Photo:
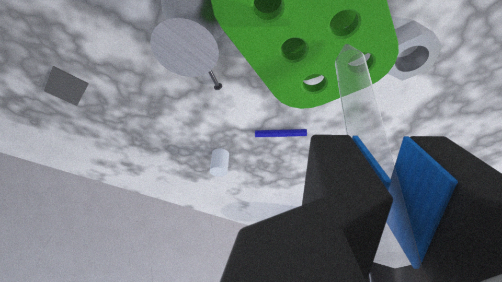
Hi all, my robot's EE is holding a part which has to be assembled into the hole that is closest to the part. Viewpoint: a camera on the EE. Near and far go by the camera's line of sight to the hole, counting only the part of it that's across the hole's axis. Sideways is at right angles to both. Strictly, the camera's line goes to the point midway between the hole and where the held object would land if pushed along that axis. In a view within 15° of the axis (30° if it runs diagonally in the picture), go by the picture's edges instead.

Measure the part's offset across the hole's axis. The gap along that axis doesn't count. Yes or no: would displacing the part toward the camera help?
Yes
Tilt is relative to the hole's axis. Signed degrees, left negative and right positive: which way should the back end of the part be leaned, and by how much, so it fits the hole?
+3°
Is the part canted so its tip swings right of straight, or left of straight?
Right
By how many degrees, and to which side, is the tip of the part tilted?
3° to the right
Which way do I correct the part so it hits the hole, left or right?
right
